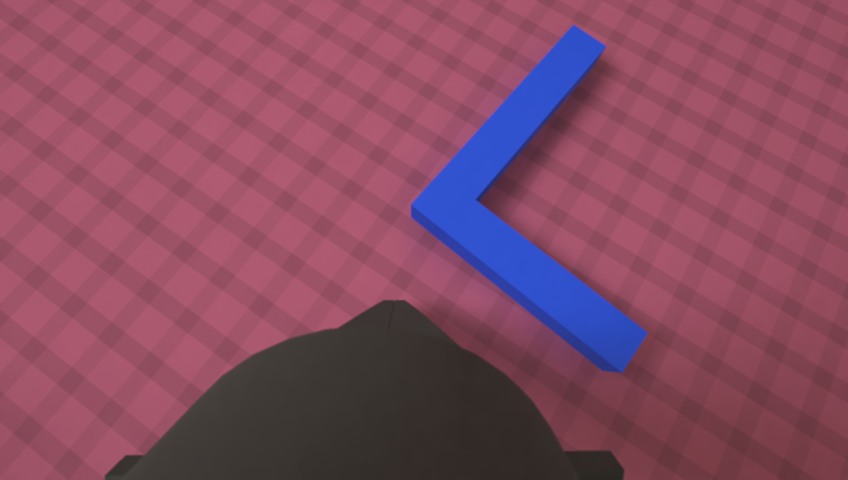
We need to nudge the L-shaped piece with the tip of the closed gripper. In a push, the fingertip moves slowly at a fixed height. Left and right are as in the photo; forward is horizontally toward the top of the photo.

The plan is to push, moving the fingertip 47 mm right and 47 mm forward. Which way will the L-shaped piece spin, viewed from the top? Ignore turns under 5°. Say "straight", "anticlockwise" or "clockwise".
straight

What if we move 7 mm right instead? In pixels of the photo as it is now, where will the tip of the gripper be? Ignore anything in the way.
(410, 311)
